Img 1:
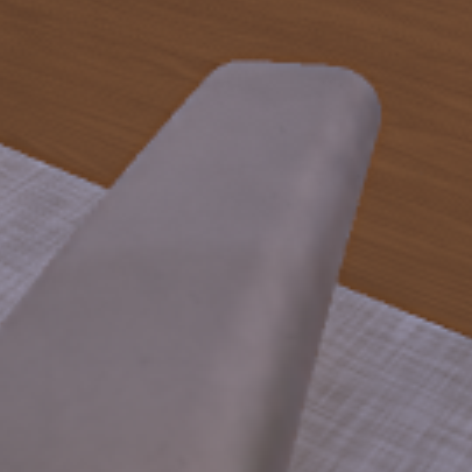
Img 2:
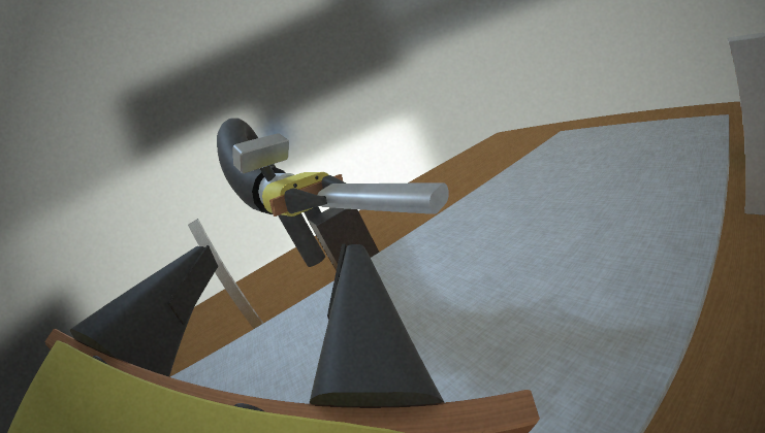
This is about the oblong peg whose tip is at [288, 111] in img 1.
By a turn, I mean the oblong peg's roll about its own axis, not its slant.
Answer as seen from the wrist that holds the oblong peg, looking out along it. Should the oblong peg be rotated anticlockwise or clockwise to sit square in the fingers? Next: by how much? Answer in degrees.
9° anticlockwise
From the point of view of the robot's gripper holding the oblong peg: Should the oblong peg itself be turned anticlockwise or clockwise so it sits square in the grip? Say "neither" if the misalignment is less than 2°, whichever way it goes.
Anticlockwise
